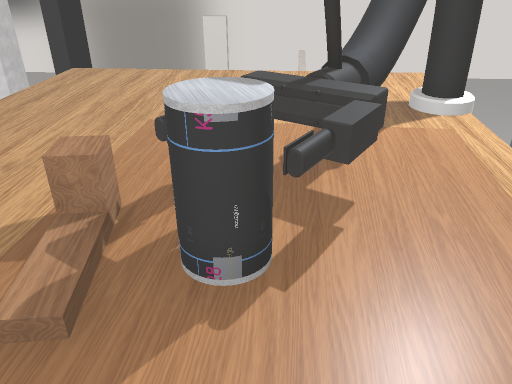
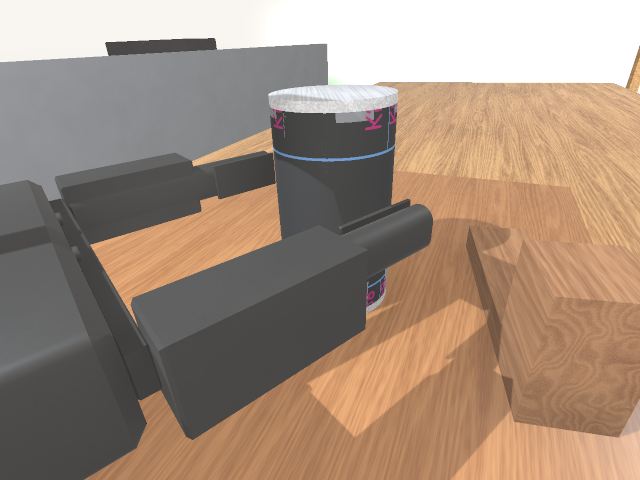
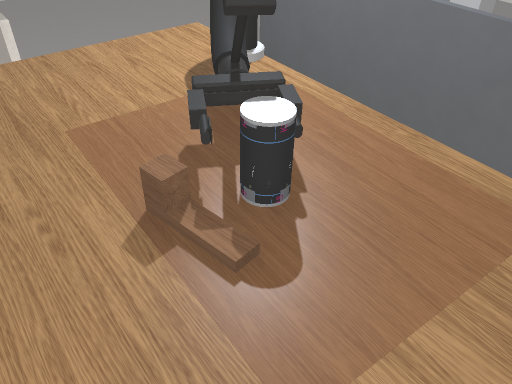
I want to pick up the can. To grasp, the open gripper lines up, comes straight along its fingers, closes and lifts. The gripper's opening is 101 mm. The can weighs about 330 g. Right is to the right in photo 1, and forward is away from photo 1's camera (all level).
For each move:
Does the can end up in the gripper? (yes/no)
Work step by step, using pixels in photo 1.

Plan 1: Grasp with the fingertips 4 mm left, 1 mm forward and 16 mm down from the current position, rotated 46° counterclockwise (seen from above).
Open fingertips: (142, 172) and (284, 159)
Their height above the table: 62 mm
Way in: clear.
The fingers overlap it by 9 mm from their tips.
They only catch its edge, so the first finger pushes it aside.
Answer: no
